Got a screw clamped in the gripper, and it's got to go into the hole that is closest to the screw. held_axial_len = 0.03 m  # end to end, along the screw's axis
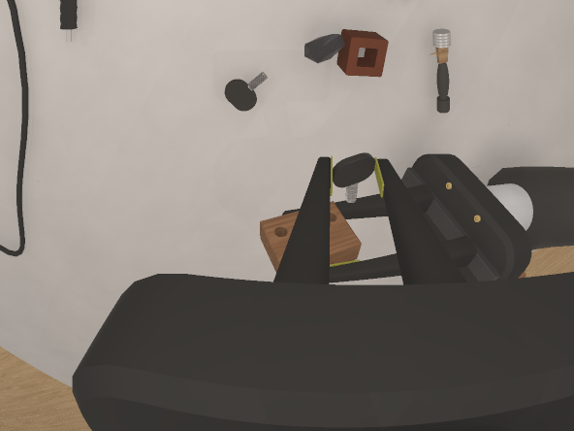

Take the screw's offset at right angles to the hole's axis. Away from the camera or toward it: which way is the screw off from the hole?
away
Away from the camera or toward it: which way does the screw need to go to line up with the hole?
toward
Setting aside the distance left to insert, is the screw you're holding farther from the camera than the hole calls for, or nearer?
Farther
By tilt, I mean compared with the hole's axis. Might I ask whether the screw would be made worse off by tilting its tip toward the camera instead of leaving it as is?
No
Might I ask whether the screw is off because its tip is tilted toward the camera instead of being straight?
No
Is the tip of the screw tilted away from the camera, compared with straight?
Yes
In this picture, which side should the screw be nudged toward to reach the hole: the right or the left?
It should be nudged toward the left.
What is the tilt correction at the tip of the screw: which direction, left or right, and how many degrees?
Left, 4.8°
